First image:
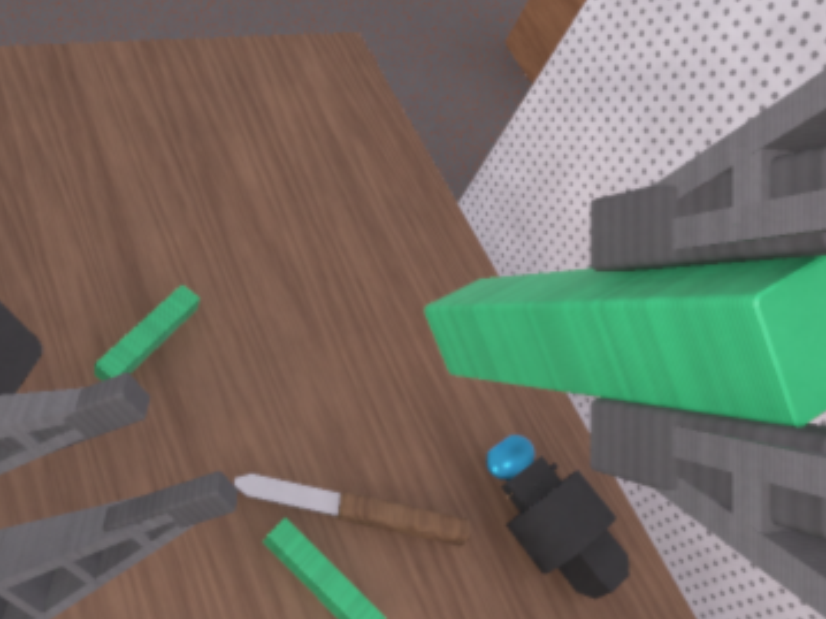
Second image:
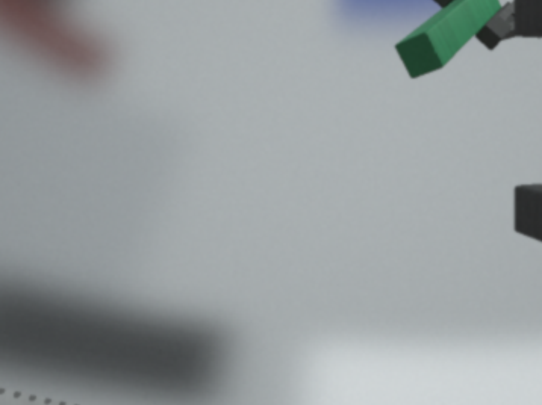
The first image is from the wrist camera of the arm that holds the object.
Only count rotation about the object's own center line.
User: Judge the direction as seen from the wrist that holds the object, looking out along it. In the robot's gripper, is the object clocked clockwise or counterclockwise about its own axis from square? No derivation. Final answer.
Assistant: Counterclockwise

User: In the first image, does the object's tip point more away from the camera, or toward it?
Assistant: Away
